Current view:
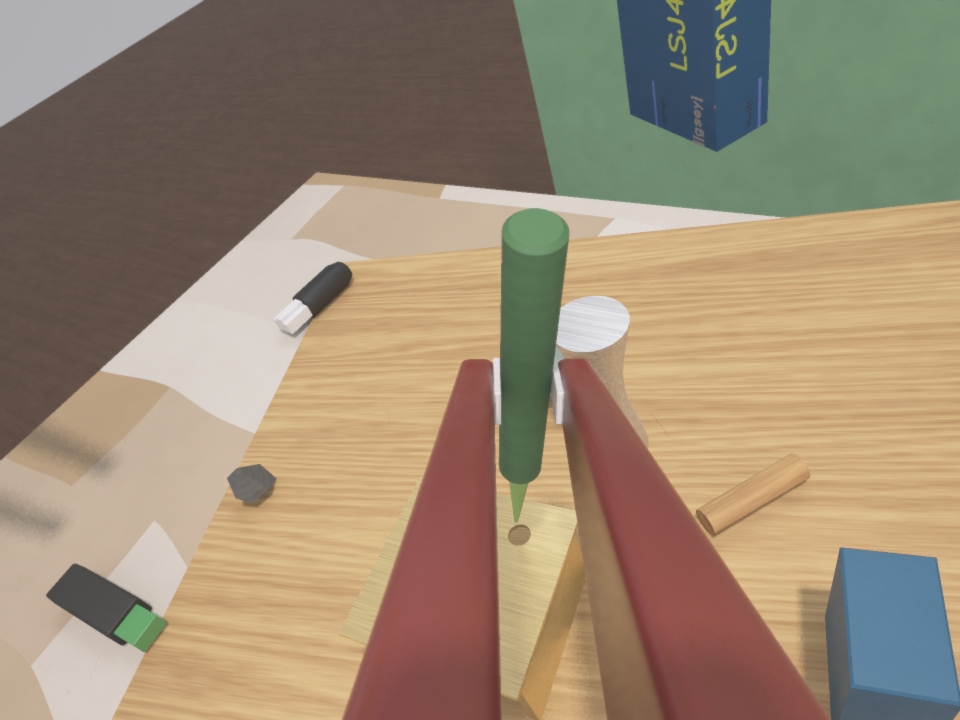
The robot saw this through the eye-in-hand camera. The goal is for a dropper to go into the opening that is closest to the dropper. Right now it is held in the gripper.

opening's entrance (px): [519, 534]
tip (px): [516, 520]
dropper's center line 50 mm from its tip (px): [522, 431]
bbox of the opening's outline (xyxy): [507, 524, 530, 545]
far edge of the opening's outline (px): [515, 525]
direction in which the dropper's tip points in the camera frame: [0.02, 0.60, 0.80]
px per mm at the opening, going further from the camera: 3.0
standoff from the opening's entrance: 6 mm
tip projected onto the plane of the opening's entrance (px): [521, 531]
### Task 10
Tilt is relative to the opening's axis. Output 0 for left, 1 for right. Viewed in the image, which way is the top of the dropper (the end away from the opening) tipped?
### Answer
1
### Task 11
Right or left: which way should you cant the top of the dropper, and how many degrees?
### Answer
Left, 11 degrees
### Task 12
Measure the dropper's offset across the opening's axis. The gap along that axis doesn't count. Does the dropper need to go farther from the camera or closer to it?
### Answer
Closer to the camera, by 1 mm.
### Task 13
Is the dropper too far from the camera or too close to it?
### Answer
Too far from the camera, by 1 mm.
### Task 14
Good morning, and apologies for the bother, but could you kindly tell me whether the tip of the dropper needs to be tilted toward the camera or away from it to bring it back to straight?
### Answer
Toward
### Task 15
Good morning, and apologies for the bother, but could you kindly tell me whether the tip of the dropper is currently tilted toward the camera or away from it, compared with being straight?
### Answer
Away
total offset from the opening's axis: 1 mm
